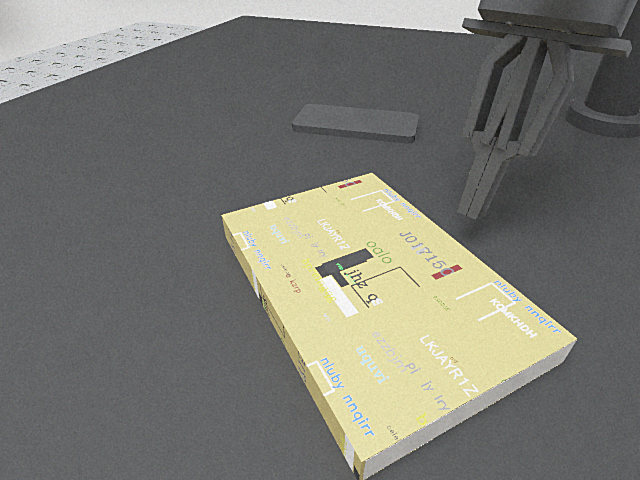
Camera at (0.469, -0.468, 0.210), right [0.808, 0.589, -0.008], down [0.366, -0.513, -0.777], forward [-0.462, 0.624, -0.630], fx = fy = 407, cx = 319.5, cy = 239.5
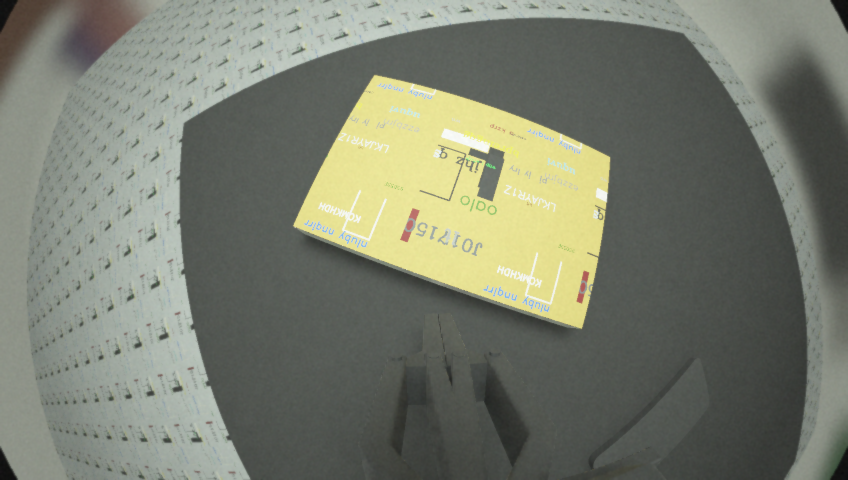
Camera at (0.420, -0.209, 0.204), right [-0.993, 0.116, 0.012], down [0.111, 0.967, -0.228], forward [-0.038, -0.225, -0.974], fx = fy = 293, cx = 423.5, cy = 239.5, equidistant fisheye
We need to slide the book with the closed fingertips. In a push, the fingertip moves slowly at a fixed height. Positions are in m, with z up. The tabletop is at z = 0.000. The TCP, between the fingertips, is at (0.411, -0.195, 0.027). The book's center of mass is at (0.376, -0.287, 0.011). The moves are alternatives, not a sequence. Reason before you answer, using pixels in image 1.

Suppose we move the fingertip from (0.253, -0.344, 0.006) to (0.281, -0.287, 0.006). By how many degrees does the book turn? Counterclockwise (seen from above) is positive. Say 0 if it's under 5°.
Center of mass: (367, 278)
Path: (187, 259) to (266, 235)
Looking along the push, its line passes 0.084 m left of the center of mass.
Pushing on the left turns it clockwise.
Answer: -17

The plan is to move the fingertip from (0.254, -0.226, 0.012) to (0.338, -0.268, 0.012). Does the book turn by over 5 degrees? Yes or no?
Center of mass: (367, 278)
Path: (288, 185) to (337, 242)
The line of the push goes through the center of mass.
That leaves almost no lever to turn it.
Answer: No

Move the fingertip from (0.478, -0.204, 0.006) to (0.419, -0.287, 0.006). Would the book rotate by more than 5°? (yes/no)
Center of mass: (367, 278)
Path: (550, 276) to (425, 311)
Looking along the push, its line passes 0.036 m left of the center of mass.
Pushing on the left turns it clockwise.
Answer: yes
